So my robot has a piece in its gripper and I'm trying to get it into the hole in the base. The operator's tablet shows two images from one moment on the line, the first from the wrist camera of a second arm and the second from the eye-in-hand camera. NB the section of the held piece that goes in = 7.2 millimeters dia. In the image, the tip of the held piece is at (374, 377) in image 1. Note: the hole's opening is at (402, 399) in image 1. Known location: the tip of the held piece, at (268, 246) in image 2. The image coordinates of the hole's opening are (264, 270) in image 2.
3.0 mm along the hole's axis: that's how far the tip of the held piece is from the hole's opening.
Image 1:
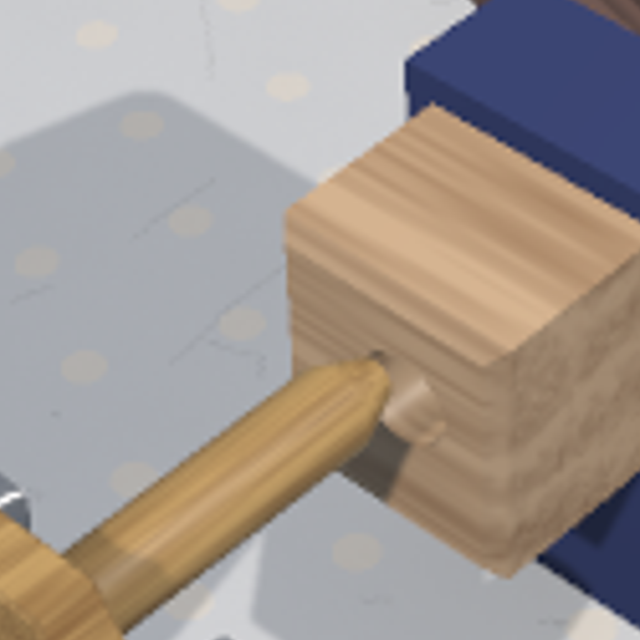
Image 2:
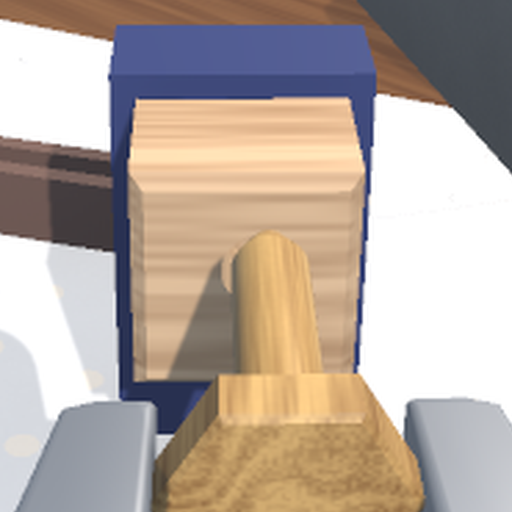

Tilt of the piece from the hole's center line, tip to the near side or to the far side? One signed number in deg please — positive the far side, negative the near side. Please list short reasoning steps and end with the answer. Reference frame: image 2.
If it were straight, the piece would be seen about 31° from end-on
It's seen about 31° from end-on
Its tail end leans 31 - 31 = 0°
Final answer: 0
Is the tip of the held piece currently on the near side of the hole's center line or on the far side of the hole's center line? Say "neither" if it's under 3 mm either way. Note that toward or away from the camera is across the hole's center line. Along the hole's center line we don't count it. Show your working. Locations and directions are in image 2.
Image 2: tip at (268, 246), hole at (264, 270)
Image 1: tip at (374, 377), hole at (402, 399)
Let g be the gap along the axis, d the offset away from image 2's camera, and s the offset to the right in image 2
s ≈ 0.5 mm
In image 2 it looks -2.3 mm out along the axis: 0.53 g + 0.85 d = -2.3
In image 1 it looks 0.6 mm out along the axis: 0.86 g + 0.39 d - 0.32 s = 0.6
Solving: g = 2.9 mm, d = -4.5 mm
Final answer: near side
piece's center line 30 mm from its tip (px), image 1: (74, 608)
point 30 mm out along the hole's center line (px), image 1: (110, 626)
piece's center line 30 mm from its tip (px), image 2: (284, 449)
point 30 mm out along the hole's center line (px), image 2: (279, 470)
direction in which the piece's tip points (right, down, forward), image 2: [0.00, -0.34, 0.94]
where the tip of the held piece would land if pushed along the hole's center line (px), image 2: (267, 230)
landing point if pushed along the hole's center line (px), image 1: (402, 356)
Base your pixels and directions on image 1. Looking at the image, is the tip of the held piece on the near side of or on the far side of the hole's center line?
near side
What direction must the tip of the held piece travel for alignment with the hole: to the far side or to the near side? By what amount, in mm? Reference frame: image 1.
far side, 3.9 mm
